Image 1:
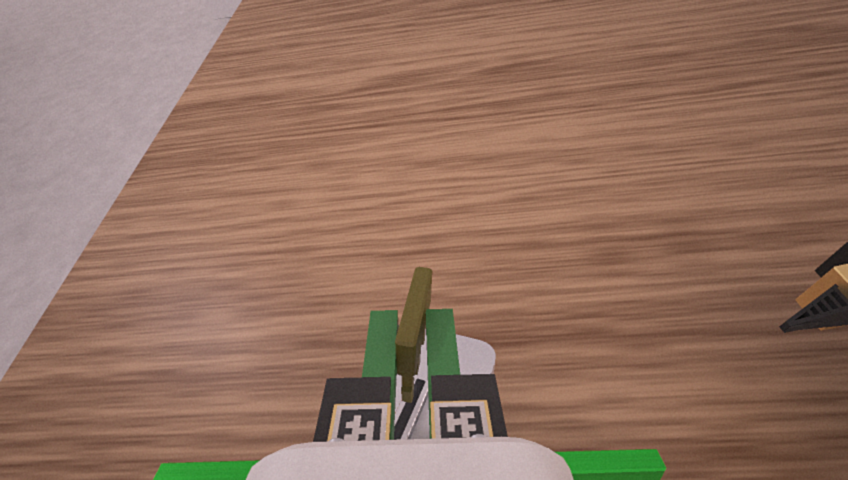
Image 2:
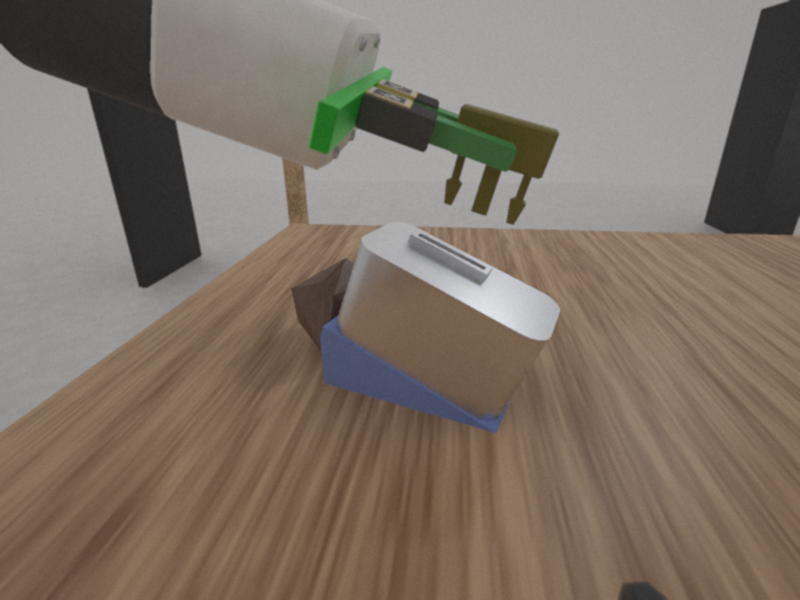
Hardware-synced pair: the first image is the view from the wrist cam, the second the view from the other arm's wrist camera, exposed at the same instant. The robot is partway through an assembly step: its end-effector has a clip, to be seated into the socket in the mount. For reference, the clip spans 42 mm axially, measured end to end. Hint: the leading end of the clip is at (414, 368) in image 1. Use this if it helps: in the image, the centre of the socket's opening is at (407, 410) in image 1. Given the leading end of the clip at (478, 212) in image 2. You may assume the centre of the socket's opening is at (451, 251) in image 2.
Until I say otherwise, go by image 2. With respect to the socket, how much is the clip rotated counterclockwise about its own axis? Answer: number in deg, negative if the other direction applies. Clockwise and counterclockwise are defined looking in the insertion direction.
11
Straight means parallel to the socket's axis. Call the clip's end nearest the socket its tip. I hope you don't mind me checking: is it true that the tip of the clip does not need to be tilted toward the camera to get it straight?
No
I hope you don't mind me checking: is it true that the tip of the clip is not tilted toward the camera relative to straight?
Yes
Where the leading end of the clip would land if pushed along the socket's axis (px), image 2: (459, 257)
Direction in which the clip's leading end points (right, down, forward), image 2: [-0.20, 0.80, 0.56]
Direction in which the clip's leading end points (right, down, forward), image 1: [-0.03, 0.79, 0.61]
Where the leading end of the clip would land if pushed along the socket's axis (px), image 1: (415, 403)
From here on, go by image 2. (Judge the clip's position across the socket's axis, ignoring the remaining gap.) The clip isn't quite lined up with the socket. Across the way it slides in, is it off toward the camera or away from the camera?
toward
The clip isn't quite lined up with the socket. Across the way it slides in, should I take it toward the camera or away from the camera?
away
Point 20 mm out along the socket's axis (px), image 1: (405, 381)
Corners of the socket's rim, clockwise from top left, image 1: (416, 378), (426, 380), (396, 448), (385, 445)
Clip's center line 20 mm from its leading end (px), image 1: (414, 338)
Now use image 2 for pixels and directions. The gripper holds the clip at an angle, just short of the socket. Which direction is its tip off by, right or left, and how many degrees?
Right, 6 degrees
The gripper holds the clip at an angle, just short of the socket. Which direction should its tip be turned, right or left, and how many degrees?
Left, 6 degrees
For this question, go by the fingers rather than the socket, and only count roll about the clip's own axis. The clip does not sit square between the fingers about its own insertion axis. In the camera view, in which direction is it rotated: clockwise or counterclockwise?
Clockwise
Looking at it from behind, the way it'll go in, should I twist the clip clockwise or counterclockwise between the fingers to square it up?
counterclockwise
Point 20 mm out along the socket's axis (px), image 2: (467, 214)
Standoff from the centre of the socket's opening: 23.7 mm
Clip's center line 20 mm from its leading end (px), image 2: (493, 169)
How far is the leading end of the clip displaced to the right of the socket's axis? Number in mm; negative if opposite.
4.5
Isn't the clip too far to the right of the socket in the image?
Yes
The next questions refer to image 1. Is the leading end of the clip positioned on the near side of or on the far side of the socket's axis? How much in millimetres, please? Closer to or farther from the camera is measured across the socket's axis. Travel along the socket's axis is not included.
3.7 mm to the far side
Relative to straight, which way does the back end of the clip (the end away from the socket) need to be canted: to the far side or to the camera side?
Far side
